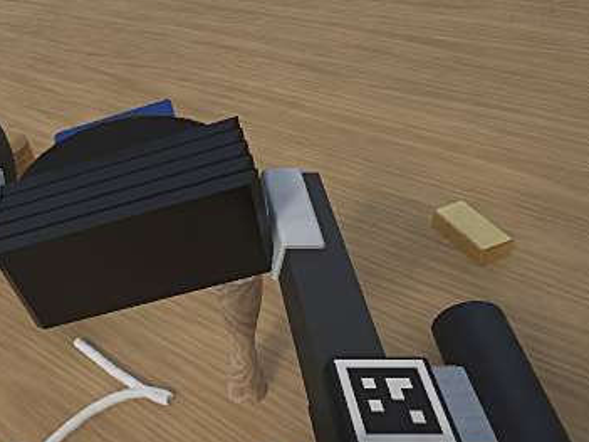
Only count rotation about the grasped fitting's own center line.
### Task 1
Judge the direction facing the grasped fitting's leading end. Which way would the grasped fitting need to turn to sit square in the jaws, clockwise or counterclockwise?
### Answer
counterclockwise
